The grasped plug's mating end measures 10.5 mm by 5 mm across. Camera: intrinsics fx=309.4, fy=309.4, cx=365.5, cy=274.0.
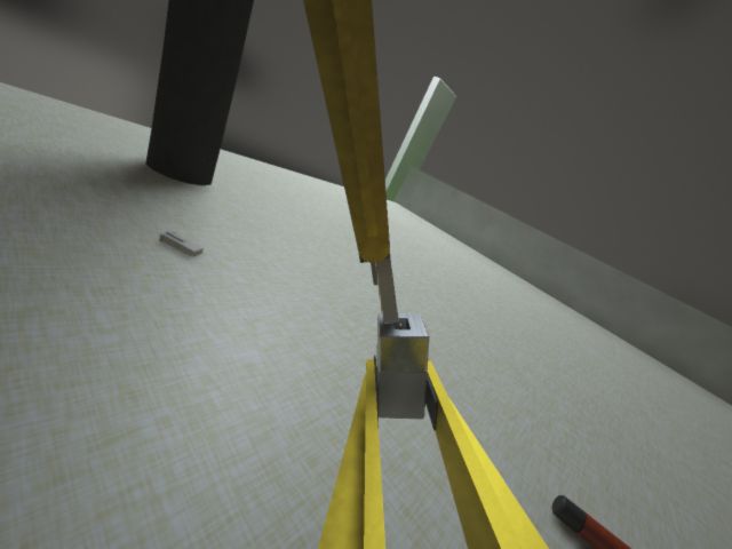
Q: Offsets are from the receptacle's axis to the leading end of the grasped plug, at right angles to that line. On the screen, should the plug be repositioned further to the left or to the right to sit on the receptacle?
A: It should be repositioned further to the right.
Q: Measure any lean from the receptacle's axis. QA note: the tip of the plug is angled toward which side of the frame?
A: Right
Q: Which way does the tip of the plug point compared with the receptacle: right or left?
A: Right
